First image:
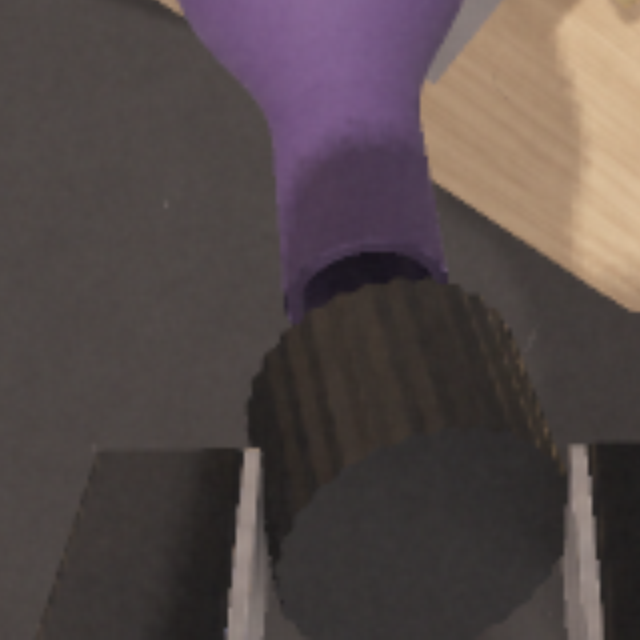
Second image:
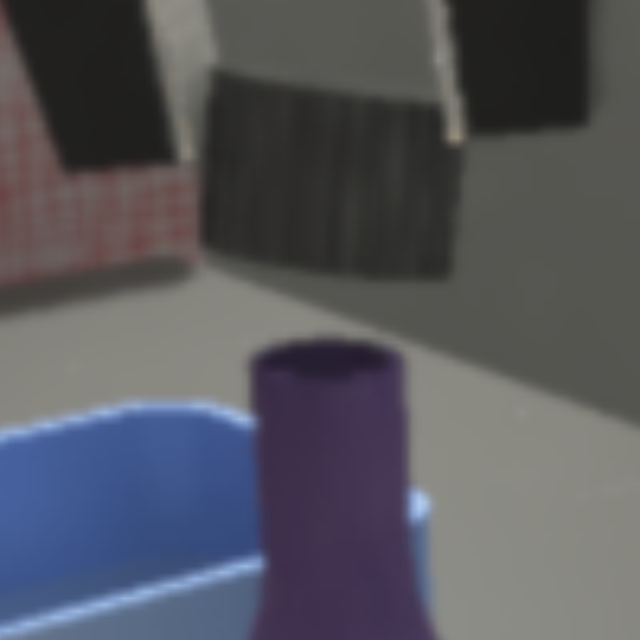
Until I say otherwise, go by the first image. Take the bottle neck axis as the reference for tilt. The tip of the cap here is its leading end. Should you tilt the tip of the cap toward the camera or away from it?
toward

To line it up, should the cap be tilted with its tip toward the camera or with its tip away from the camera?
Tilt it 9° with its tip toward the camera.

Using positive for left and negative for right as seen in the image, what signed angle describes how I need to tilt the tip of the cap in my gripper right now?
-7°

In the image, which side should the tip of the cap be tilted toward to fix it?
Right
